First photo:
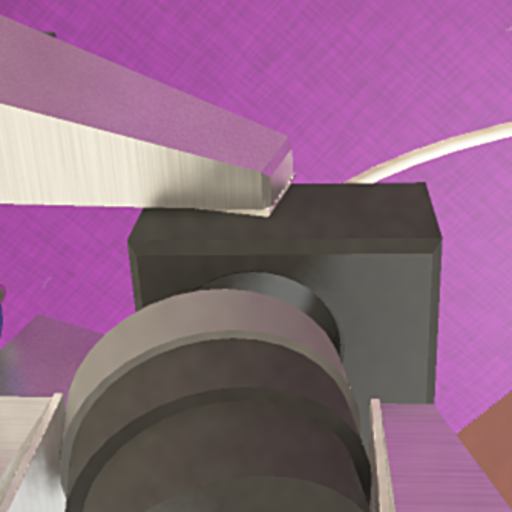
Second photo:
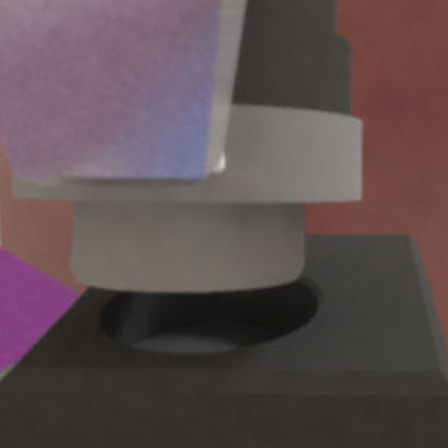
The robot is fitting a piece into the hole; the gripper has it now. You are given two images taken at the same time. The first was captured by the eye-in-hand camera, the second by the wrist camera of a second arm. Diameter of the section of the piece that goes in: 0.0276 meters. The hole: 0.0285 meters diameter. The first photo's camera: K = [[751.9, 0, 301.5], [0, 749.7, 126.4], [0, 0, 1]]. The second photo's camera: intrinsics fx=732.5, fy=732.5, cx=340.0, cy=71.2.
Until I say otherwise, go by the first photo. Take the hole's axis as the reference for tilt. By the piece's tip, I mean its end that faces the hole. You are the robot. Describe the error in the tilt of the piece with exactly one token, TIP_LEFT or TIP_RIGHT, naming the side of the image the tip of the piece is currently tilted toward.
TIP_LEFT
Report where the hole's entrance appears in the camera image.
(256, 347)
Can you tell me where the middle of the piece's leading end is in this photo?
(204, 367)
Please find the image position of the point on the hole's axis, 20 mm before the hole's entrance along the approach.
(244, 435)
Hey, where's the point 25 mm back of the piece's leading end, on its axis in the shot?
(221, 491)
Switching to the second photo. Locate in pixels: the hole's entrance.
(211, 300)
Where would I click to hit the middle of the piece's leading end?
(190, 275)
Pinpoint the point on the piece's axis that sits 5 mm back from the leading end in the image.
(192, 233)
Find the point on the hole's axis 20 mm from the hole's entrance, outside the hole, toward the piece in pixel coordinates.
(208, 152)
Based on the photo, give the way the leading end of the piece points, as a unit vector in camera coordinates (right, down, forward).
[-0.01, 0.99, -0.15]
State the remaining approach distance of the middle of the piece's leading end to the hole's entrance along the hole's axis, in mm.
6 mm
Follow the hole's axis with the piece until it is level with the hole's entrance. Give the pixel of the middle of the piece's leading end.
(191, 325)
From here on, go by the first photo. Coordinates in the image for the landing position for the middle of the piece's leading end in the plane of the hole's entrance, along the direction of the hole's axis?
(209, 343)
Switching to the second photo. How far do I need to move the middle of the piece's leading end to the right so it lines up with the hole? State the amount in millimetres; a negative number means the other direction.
3
